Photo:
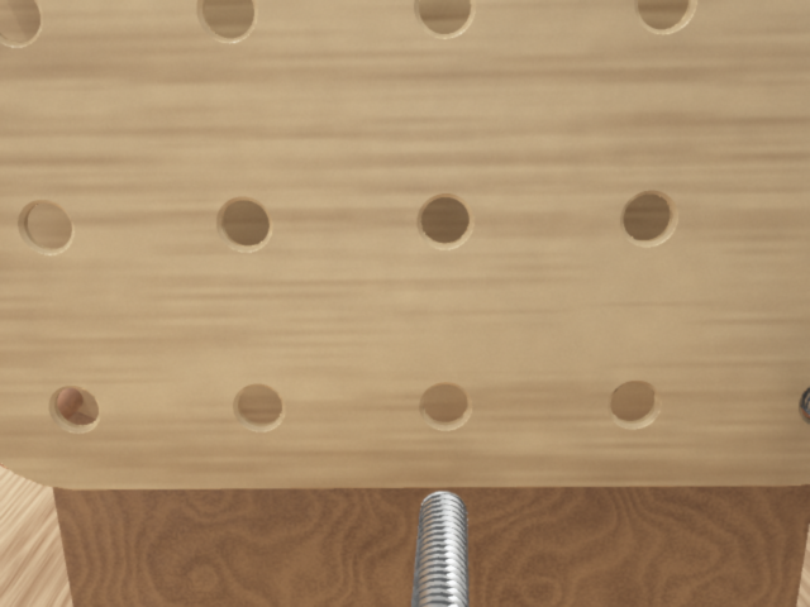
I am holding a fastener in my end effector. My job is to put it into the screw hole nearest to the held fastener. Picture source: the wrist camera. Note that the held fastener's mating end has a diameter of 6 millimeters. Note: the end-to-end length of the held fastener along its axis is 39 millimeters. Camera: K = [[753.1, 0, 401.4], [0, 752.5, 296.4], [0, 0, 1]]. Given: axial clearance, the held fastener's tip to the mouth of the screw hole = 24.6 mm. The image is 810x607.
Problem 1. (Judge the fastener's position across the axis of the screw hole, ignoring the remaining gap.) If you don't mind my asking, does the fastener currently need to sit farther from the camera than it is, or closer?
closer
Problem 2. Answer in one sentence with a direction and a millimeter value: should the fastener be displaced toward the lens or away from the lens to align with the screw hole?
It should be displaced 2.4 mm toward the lens.
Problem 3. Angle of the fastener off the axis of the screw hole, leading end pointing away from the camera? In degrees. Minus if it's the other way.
0
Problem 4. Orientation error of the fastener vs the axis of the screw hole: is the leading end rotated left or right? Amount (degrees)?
right, 3 degrees
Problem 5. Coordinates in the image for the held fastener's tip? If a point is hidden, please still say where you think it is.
[443, 510]
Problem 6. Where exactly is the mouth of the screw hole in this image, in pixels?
[445, 406]
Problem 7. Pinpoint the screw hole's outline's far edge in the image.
[447, 427]
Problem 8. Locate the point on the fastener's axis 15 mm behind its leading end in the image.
[440, 591]
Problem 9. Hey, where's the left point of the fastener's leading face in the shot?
[420, 511]
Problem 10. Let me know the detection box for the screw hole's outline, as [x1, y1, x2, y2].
[423, 386, 468, 426]
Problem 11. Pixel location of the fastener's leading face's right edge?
[467, 510]
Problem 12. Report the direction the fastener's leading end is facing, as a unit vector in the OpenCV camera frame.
[0.07, -0.29, 0.95]
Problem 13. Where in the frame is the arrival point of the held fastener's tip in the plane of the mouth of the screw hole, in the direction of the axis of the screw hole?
[438, 421]
